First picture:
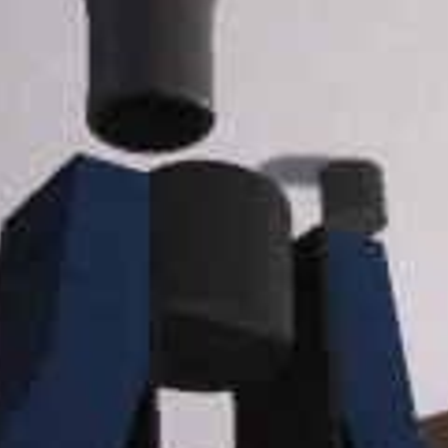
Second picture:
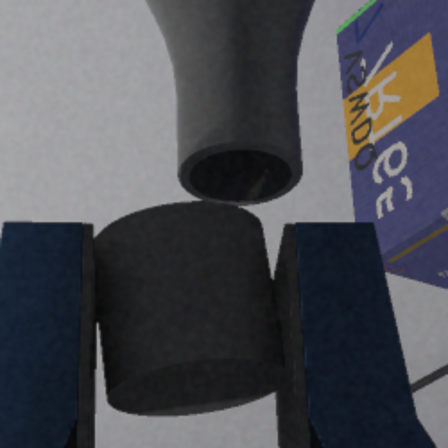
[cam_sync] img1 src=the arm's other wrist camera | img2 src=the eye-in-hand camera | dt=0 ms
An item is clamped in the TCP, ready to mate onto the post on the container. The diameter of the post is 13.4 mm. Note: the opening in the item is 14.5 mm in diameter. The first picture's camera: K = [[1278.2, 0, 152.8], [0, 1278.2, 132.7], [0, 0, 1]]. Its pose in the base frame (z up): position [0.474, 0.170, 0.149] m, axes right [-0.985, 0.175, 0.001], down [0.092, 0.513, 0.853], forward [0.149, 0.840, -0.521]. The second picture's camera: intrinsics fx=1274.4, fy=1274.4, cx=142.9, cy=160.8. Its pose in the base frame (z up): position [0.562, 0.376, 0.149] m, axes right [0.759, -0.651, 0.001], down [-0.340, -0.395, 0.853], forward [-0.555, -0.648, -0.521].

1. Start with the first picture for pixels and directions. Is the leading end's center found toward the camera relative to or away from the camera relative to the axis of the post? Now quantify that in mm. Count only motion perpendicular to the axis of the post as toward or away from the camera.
away, 4.4 mm
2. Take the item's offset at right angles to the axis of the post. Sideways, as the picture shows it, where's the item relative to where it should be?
Too far right
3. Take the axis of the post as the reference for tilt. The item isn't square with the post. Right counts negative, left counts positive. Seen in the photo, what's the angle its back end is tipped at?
3.6°
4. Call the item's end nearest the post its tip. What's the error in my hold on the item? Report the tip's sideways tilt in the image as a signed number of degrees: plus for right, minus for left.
3.6°
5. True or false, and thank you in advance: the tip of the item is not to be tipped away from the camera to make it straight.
True
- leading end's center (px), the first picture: (204, 210)
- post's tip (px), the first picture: (150, 123)
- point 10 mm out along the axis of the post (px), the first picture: (150, 208)
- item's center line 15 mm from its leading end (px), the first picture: (198, 338)
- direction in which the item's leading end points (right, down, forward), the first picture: [0.06, -0.78, 0.62]
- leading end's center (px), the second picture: (176, 238)
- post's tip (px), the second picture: (240, 176)
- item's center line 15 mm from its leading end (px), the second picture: (196, 377)
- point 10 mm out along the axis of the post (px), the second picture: (244, 260)
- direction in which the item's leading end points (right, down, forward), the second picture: [-0.12, -0.88, 0.45]
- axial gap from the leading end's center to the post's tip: 7.9 mm
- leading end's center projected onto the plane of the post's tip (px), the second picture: (175, 172)
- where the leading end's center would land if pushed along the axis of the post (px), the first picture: (203, 144)
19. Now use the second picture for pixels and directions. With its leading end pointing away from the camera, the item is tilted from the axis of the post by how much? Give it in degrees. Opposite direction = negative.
-4.7
